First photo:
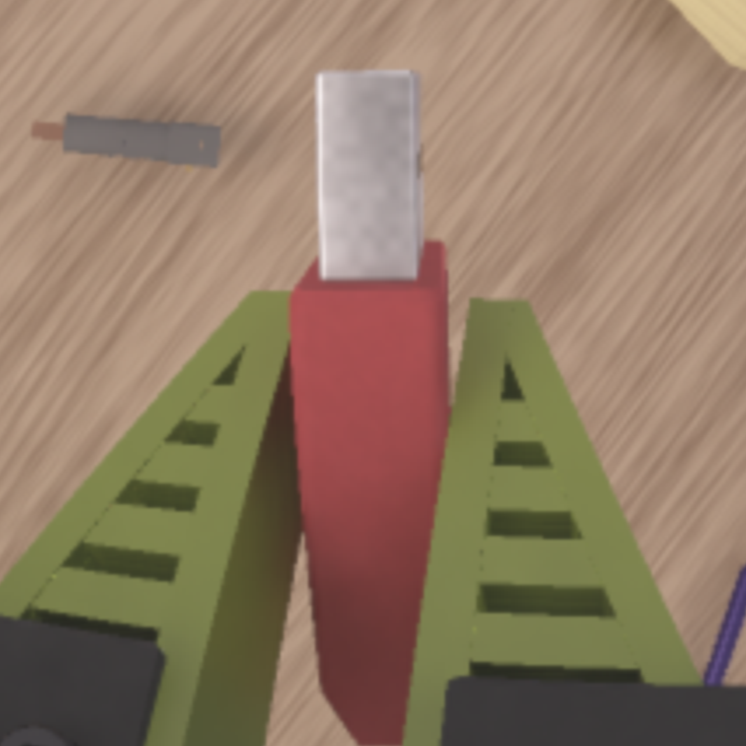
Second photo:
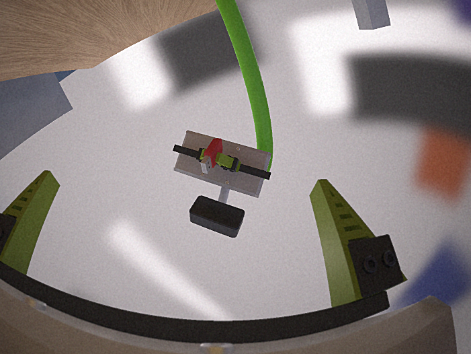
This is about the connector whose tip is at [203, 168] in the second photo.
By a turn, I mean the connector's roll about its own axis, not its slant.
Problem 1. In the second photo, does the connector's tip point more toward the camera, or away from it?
Toward
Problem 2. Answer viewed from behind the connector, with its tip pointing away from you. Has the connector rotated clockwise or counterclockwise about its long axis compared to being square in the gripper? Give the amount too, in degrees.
Clockwise, 10°
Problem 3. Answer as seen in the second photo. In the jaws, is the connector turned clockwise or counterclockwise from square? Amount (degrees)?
Counterclockwise, 10°
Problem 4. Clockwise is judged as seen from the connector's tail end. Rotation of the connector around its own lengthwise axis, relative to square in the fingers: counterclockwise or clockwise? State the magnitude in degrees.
Clockwise, 10°
